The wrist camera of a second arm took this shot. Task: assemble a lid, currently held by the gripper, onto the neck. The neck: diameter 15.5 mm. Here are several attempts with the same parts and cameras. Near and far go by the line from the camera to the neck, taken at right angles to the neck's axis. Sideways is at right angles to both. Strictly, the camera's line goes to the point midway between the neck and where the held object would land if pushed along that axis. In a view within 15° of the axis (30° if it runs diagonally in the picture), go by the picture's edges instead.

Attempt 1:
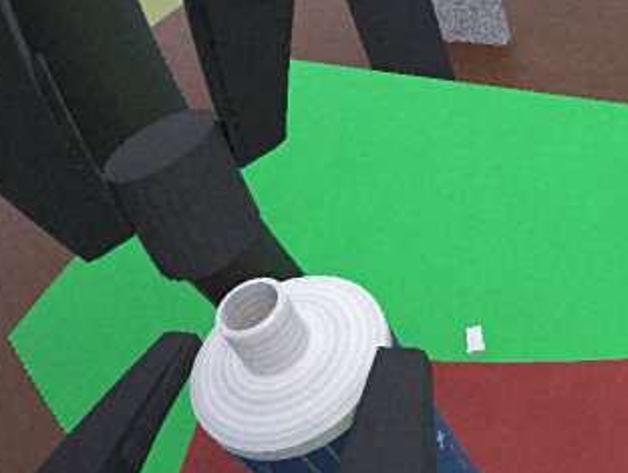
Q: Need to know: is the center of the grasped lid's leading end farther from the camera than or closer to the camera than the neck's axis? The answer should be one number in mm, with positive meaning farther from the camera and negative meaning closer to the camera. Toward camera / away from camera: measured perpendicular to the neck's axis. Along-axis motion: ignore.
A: 0
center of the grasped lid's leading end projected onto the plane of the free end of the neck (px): [248, 305]

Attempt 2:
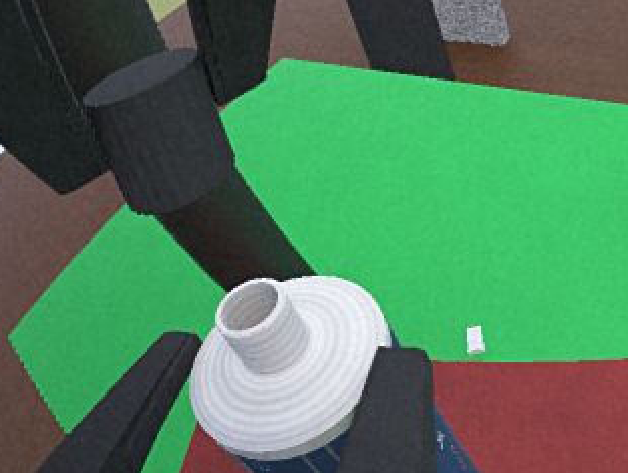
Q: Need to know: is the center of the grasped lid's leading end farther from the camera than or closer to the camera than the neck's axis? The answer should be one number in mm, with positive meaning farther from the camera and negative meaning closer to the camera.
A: 4
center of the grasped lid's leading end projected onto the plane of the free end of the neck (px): [245, 292]

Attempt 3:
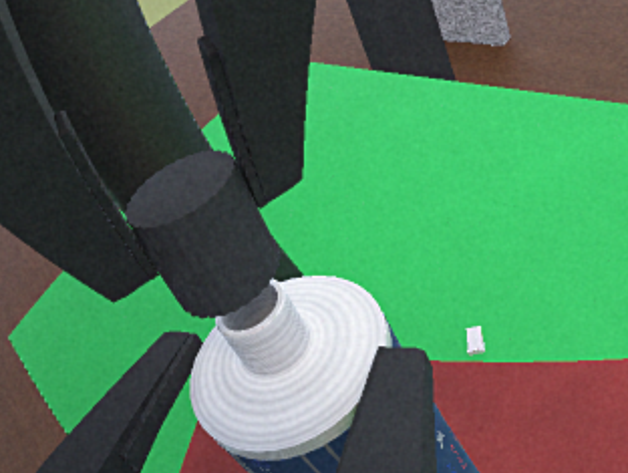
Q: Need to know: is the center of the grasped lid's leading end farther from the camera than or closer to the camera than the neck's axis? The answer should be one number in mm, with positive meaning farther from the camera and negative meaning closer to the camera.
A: 0
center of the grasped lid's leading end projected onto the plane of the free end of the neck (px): [248, 306]

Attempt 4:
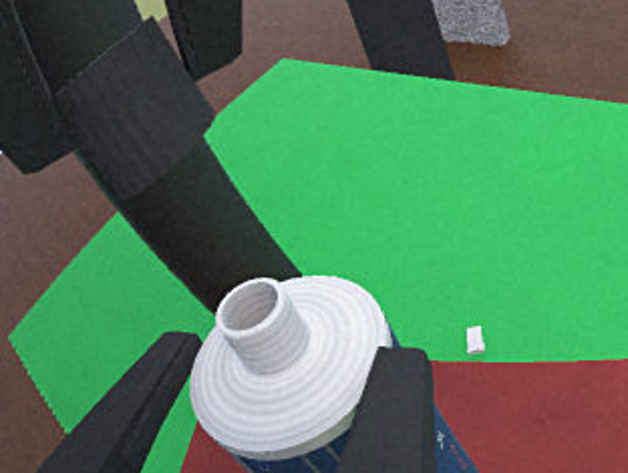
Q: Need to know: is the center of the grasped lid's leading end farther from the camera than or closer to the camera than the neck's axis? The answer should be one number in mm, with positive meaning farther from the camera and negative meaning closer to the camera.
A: 2
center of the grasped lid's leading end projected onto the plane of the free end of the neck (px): [248, 299]
